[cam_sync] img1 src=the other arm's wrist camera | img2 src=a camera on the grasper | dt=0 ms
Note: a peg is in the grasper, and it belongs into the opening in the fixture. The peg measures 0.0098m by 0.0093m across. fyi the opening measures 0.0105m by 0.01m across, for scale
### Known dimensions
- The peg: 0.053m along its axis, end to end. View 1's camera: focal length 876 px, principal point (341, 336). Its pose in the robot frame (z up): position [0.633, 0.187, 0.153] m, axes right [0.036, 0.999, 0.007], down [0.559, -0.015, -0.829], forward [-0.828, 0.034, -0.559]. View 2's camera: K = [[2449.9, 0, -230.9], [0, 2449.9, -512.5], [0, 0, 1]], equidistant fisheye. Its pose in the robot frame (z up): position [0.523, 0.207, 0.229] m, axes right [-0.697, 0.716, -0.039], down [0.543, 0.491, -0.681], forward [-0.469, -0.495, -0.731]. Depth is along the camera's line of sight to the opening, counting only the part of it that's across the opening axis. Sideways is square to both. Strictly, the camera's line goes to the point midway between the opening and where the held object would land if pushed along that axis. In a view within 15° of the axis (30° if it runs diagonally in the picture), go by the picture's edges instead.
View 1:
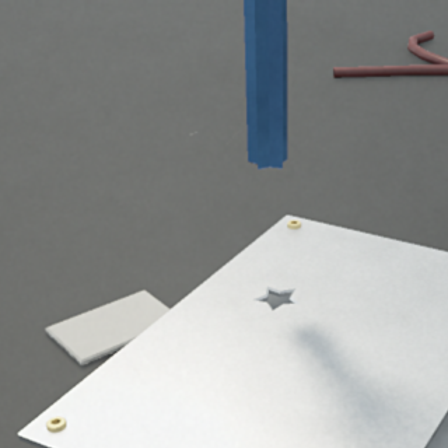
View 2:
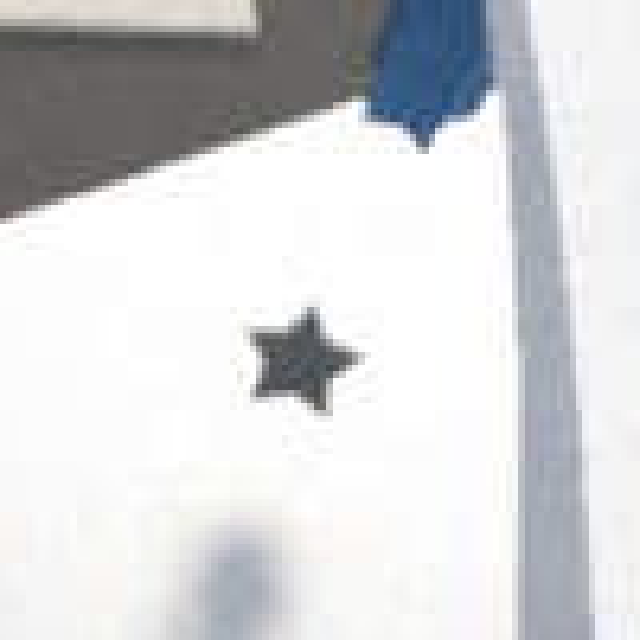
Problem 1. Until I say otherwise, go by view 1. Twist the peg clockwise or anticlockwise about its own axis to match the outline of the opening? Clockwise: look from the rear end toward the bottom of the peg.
Anticlockwise
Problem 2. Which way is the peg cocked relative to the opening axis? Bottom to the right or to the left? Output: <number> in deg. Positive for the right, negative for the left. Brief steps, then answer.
Bottom at (268, 163)
30 mm back along its center line: (266, 36)
If it were straight, that would be at (263, 38)
The difference has a component of 3.7 px to the right
At about 4.45 px/mm, that's 3.7 / 4.45 = 0.8 mm
Its rear end leans asin(0.8 / 30) = 2° that way, so its bottom points to the left
=> -2
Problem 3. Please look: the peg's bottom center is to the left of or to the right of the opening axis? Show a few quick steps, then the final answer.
Bottom at (268, 163), opening at (277, 297)
Gap along the axis ≈ 33.5 mm
Pushed straight in, it lands at (273, 282)
Its miss has a component of 3.6 px to the left
Scale that way ≈ 3.83 px/mm
Offset = 3.6 / 3.83 = 0.9 mm
=> Left
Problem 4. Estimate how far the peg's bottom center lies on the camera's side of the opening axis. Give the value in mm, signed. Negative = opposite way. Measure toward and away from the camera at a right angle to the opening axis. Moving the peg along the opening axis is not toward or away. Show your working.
View 1: bottom at (268, 163), opening at (277, 297)
View 2: bottom at (414, 104), opening at (301, 360)
Let g be the gap along the axis, d the offset away from view 1's camera, and s the offset to the right in view 1
s ≈ -0.9 mm
In view 1 it looks 32.7 mm out along the axis: 0.85 g + 0.52 d = 32.7
In view 2 it looks 20.9 mm out along the axis: 0.41 g + 0.88 d - 0.25 s = 20.9
Solving: g = 33.7 mm, d = 7.8 mm
=> -7.8
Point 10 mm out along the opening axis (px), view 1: (276, 263)
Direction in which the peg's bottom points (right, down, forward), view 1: [-0.03, 0.86, 0.51]
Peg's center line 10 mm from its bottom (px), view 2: (446, 34)
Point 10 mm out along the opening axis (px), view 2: (318, 313)
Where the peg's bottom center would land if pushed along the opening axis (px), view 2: (344, 287)
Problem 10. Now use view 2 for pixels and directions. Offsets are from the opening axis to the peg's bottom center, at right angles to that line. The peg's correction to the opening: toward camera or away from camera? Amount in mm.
Toward camera, 7.9 mm.
